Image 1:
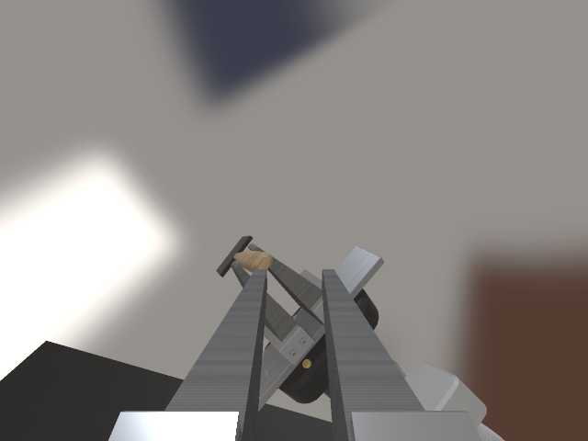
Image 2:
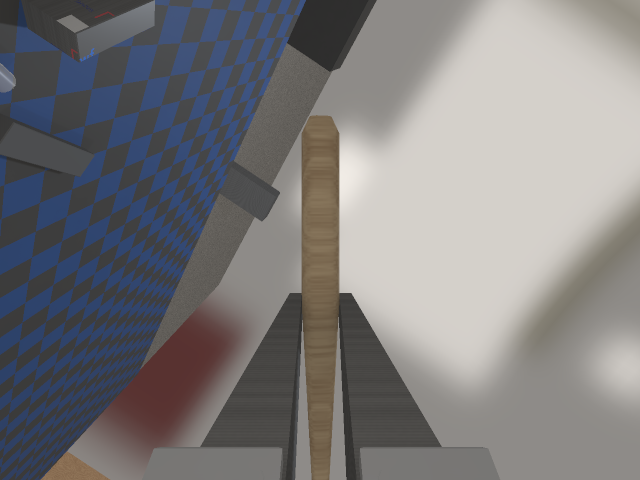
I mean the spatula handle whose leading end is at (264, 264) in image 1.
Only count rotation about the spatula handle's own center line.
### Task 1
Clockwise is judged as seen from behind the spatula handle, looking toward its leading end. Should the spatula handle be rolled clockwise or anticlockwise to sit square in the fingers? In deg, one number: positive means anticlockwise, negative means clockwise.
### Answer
7
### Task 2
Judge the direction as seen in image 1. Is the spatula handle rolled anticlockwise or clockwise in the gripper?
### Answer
Anticlockwise
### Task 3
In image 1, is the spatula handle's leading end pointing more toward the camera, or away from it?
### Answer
Toward
